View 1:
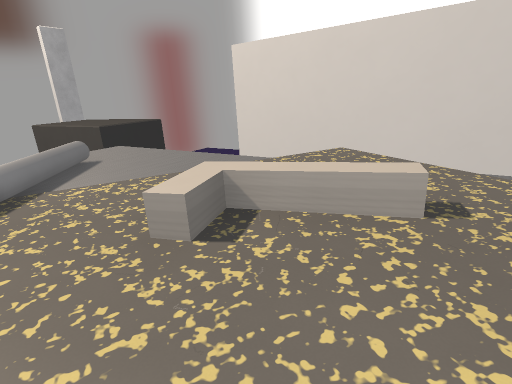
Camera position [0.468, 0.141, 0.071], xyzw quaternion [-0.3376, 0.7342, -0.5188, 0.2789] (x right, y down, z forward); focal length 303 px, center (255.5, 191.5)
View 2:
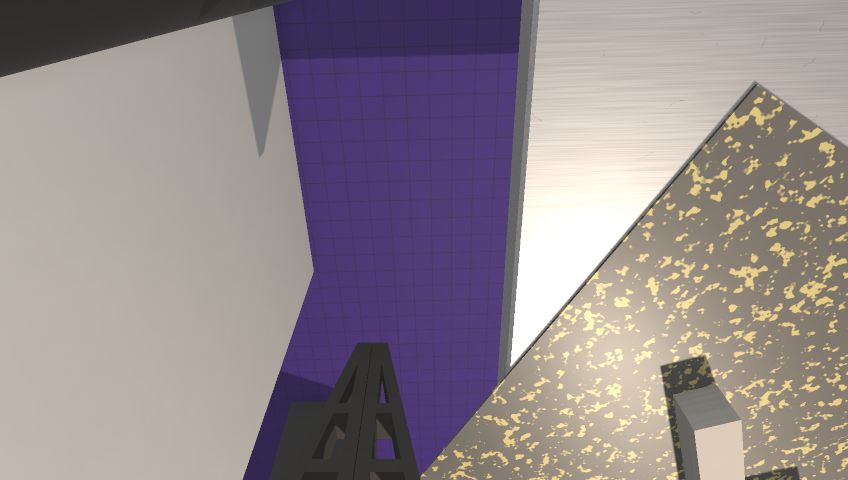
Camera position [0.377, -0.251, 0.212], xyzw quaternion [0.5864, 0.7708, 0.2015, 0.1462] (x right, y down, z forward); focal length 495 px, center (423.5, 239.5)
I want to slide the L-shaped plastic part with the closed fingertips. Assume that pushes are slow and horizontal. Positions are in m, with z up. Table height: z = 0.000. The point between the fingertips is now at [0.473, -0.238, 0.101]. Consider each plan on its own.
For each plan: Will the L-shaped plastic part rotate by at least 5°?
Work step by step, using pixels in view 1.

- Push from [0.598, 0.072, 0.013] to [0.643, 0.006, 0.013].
Center of mass: [272, 189]
Path: [212, 216] to [258, 175]
Looking along the push, its line passes 0.020 m left of the center of mass.
Pushing on the left turns it clockwise.
Answer: Yes.

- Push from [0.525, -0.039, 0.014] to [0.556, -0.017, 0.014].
Center of mass: [272, 189]
Path: [458, 193] to [384, 191]
Looking along the push, its line passes 0.001 m right of the center of mass.
That leaves almost no lever to turn it.
Answer: No.

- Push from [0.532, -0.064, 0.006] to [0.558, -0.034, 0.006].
Center of mass: [272, 189]
Path: [461, 193] to [394, 196]
Looking along the push, its line passes 0.002 m left of the center of mass.
That leaves almost no lever to turn it.
Answer: No.

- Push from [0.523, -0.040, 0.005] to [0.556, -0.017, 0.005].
Center of mass: [272, 189]
Path: [461, 209] to [383, 205]
Looking along the push, its line passes 0.001 m right of the center of mass.
That leaves almost no lever to turn it.
Answer: No.

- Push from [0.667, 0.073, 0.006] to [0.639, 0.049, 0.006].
Center of mass: [272, 189]
Path: [161, 199] to [212, 199]
The line of the push goes through the center of mass.
That leaves almost no lever to turn it.
Answer: No.
